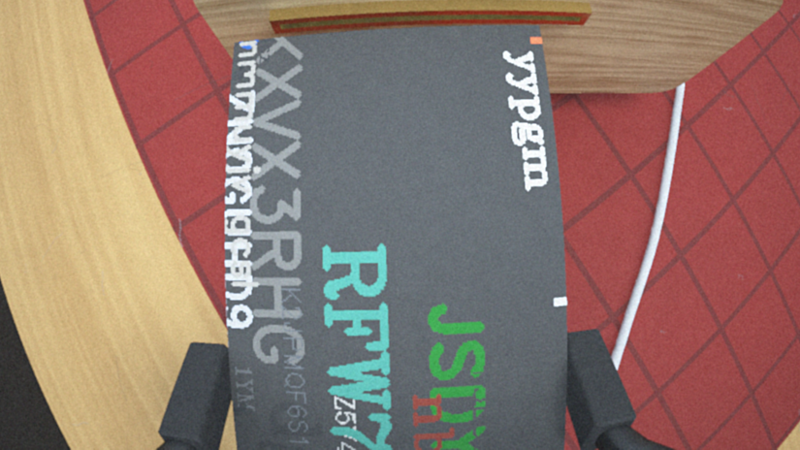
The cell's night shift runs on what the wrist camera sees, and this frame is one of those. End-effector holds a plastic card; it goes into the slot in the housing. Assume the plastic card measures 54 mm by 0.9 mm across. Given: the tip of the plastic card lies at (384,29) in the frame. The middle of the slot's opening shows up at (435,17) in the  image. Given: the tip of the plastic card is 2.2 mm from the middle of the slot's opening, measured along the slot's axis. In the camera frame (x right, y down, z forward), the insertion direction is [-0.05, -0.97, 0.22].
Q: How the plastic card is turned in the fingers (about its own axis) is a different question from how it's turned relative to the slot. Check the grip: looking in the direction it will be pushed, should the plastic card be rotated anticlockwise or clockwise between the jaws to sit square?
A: It should be rotated clockwise between the jaws.
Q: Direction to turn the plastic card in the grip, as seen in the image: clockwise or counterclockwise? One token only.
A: clockwise
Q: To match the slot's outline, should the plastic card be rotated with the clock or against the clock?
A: with
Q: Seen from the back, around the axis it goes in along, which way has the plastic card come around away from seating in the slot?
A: Counterclockwise
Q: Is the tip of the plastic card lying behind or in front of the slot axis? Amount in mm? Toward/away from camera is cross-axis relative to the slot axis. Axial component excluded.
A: In front, 0.9 mm
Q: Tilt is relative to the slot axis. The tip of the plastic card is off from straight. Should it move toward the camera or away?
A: away
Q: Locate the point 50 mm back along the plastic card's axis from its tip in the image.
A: (394,334)
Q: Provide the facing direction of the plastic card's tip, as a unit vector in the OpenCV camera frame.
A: [-0.03, -0.98, 0.18]
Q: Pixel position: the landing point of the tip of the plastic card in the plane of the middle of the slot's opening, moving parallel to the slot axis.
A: (383,18)
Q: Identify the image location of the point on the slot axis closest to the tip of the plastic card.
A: (437,28)
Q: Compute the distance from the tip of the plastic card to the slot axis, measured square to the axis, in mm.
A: 9.1 mm
